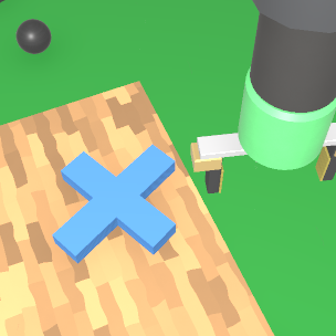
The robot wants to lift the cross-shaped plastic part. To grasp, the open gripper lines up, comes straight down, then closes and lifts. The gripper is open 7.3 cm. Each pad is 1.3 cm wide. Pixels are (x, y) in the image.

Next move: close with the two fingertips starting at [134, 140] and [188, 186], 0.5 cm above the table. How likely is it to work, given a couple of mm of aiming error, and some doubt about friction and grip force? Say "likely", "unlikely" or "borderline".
likely
